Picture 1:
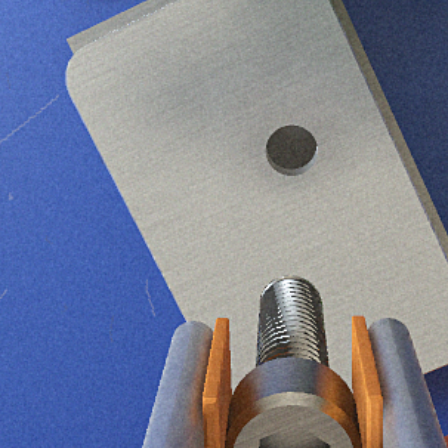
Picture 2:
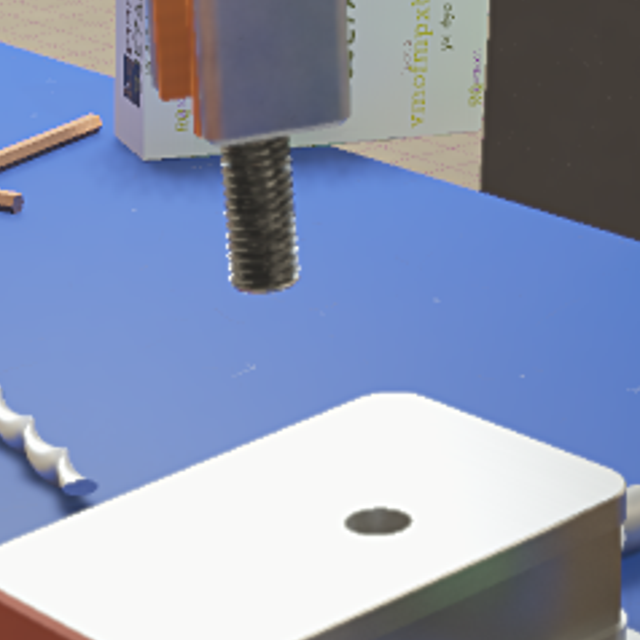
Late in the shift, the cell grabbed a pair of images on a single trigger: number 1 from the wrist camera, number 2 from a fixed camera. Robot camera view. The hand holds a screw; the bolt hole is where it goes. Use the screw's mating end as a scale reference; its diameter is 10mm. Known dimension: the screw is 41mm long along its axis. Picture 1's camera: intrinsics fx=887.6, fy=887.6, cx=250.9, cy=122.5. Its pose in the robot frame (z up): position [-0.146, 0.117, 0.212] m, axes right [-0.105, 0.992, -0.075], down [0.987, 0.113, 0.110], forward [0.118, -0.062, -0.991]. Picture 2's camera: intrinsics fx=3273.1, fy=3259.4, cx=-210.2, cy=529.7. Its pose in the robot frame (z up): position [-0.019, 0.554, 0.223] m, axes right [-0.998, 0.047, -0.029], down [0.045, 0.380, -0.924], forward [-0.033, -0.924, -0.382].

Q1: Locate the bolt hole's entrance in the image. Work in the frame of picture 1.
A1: (291, 150)
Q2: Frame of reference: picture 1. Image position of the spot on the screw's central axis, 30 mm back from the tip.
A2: (292, 405)
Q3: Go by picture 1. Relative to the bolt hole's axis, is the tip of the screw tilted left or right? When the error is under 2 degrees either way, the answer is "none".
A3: none
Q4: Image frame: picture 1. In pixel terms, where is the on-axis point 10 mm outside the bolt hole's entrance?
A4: (292, 163)
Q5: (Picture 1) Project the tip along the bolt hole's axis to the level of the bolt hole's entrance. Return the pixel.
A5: (288, 223)
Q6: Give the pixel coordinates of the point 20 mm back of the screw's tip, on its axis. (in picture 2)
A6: (255, 148)
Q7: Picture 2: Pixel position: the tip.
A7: (265, 281)
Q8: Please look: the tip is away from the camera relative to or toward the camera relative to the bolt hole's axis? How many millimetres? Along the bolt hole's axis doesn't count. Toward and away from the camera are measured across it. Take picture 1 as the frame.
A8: away, 14.9 mm
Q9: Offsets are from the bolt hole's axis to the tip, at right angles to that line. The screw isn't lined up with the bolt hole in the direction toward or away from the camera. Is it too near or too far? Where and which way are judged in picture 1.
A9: Too far
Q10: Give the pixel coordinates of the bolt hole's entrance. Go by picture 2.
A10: (378, 521)
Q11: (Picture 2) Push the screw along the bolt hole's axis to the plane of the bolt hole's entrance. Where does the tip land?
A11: (278, 537)
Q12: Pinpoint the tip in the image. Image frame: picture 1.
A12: (290, 303)
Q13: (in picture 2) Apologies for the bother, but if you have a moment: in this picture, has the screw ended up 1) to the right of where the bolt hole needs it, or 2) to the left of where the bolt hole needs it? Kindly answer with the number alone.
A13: 2
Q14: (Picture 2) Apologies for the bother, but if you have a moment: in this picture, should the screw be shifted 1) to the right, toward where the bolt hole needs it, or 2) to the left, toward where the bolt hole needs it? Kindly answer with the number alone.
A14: 1
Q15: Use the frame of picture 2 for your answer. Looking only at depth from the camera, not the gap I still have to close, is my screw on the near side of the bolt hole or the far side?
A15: It's on the near side.
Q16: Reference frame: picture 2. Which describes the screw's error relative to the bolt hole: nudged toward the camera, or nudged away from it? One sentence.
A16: It's nudged toward the camera.
